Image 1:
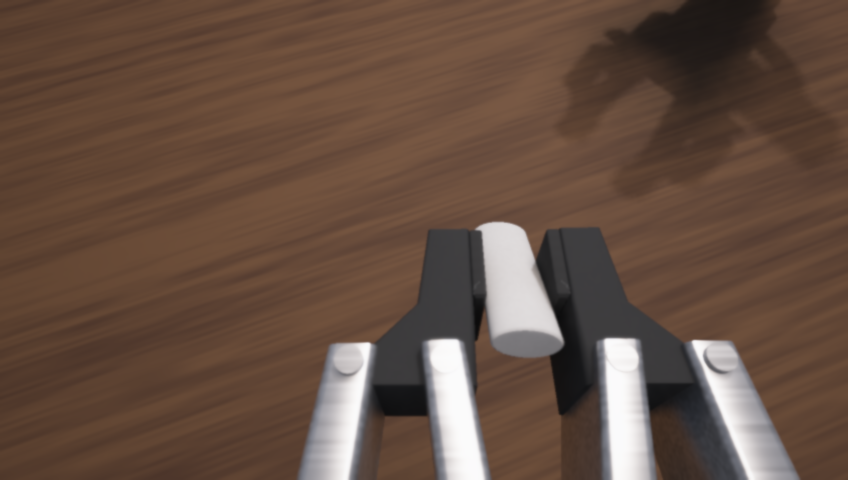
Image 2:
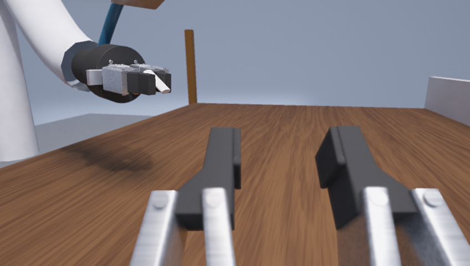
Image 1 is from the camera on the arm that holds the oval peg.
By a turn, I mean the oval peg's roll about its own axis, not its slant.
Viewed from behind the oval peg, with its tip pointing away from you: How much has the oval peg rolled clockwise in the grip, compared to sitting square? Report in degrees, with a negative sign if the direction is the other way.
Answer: 5
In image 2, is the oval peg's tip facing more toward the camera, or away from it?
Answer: toward
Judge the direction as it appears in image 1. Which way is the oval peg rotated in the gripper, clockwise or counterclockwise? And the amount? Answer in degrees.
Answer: clockwise, 5°
